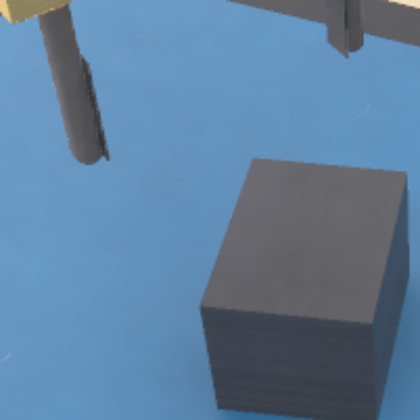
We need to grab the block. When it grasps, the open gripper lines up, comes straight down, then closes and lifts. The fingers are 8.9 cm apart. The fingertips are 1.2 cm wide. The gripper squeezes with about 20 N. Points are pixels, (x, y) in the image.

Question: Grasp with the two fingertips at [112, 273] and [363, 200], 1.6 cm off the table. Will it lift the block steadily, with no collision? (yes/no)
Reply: no
